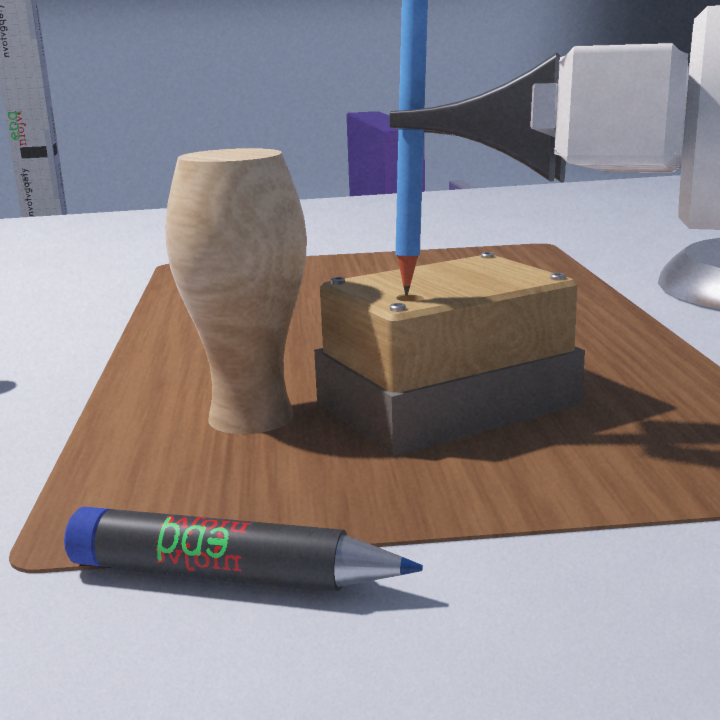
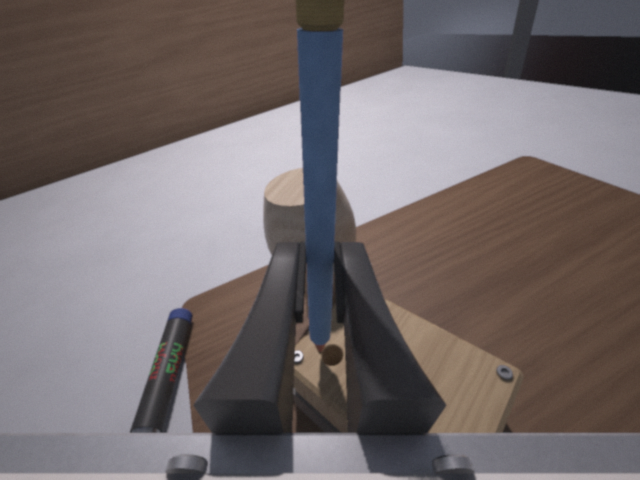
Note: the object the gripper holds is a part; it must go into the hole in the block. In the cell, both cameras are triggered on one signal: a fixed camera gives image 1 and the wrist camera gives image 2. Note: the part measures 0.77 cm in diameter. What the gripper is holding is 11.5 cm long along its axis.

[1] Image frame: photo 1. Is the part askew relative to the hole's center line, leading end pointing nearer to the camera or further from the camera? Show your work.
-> If it were straight, the part would be seen about 74° from end-on
It's seen about 83° from end-on
Its rear end leans 83 - 74 = 9° further from the camera, so its leading end points nearer to the camera
Final answer: Nearer
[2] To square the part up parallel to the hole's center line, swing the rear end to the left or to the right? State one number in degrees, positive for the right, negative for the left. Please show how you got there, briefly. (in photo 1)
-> Leading end at [406, 295]
50 mm back along its center line: [411, 130]
If it were straight, that would be at [403, 131]
The difference has a component of 8.0 px to the right
At about 3.36 px/mm, that's 8.0 / 3.36 = 2.4 mm
Its rear end leans asin(2.4 / 50) = 3° that way, so its leading end points to the left
Final answer: -3
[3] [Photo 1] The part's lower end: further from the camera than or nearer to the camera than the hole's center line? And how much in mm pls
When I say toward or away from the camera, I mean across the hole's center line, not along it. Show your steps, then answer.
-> Photo 1: leading end at [406, 295], hole at [410, 297]
Photo 2: leading end at [320, 353], hole at [332, 354]
Let g be the gap along the axis, d the offset away from photo 1's camera, and s the offset to the right in photo 1
s ≈ -1.3 mm
In photo 1 it looks 0.6 mm out along the axis: 0.96 g + 0.27 d = 0.6
In photo 2 it looks -4.4 mm across the axis (right is positive): 1.0 d + 0.09 s = -4.4
Solving: g = 1.8 mm, d = -4.3 mm
Final answer: Nearer, 4.3 mm
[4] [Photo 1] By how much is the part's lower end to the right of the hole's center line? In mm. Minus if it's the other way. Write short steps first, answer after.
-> Leading end at [406, 295], hole at [410, 297]
Gap along the axis ≈ 1.9 mm
Pushed straight in, it lands at [406, 301]
Its miss has a component of 4.1 px to the left
Scale that way ≈ 3.18 px/mm
Offset = 4.1 / 3.18 = 1.3 mm
Final answer: -1.3
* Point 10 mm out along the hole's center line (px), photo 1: [410, 266]
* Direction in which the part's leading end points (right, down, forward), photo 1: [-0.02, 0.98, 0.19]
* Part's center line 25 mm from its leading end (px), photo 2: [320, 315]
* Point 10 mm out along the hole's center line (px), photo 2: [328, 341]
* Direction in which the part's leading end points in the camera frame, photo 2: [0.00, 0.76, 0.65]
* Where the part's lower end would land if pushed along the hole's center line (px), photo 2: [320, 355]
